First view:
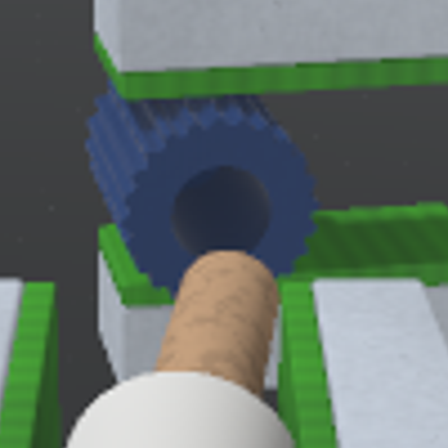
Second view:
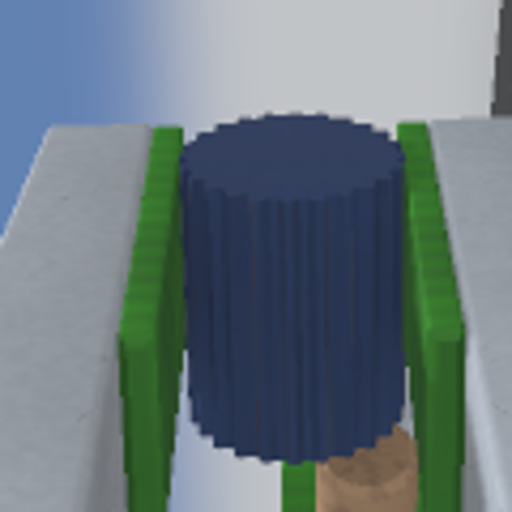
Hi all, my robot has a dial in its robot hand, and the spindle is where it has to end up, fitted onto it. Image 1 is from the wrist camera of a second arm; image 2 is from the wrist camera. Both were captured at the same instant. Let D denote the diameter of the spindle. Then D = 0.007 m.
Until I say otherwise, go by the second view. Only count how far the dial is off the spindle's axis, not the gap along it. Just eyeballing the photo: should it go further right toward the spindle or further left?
It should go further right.
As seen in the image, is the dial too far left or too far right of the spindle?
Too far left
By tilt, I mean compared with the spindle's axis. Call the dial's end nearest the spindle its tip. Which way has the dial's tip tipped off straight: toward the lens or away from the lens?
Toward the lens, by 18°.
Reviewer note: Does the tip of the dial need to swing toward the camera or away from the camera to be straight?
The tip needs to swing 18° away from the camera.
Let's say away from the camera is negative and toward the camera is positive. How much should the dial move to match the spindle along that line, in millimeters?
+1 mm
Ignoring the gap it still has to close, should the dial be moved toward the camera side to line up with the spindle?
Yes
